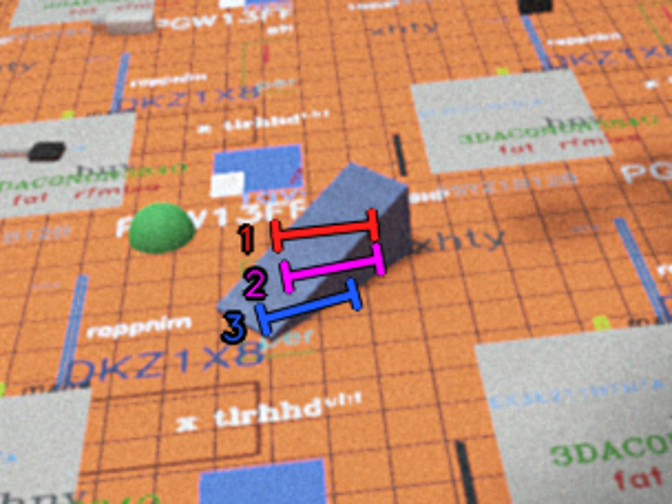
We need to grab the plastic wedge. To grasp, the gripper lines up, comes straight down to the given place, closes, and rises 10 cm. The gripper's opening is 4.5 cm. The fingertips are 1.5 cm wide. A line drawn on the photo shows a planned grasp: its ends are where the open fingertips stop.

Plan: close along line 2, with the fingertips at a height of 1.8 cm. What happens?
It slips out of the fingers as they lift.
